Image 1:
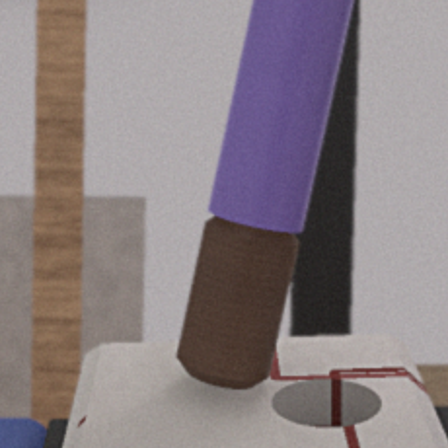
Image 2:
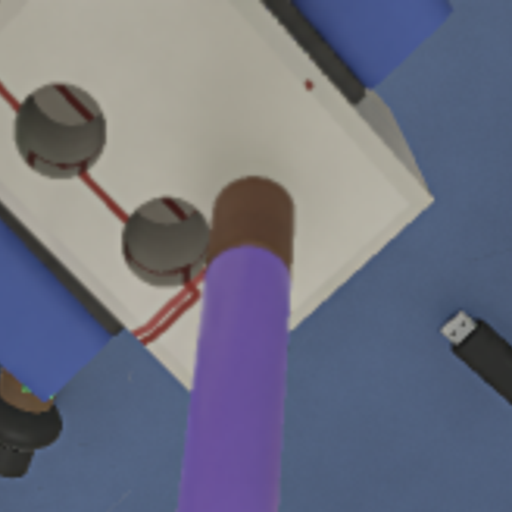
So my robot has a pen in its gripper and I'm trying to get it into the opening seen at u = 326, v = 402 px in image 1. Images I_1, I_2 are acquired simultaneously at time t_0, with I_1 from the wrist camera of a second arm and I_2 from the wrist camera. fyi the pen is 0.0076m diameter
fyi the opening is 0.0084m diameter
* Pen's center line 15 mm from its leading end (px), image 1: [260, 192]
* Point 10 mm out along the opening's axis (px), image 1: [325, 278]
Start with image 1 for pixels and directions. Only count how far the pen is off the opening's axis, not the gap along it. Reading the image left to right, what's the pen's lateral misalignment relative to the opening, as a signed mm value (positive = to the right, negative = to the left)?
-8.2 mm
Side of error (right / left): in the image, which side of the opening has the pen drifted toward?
Left
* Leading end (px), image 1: [220, 377]
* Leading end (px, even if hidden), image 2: [254, 208]
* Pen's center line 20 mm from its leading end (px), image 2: [243, 333]
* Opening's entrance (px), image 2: [166, 242]
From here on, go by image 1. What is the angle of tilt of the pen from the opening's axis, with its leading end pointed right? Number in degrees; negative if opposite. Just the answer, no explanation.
-14
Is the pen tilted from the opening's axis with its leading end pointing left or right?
Left
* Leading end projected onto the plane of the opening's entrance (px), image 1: [220, 387]
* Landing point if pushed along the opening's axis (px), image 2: [253, 206]
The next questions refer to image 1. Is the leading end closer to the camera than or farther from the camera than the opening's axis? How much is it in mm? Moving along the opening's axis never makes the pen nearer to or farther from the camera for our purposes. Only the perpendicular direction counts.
2.7 mm farther
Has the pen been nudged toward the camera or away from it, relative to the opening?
Away from it
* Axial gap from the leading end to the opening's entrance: 0.9 mm
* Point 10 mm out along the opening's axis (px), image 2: [166, 273]
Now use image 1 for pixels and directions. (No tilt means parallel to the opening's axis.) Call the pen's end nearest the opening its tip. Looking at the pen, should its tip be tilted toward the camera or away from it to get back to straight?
away
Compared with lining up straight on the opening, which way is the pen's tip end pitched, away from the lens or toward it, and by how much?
Toward the lens, 9°
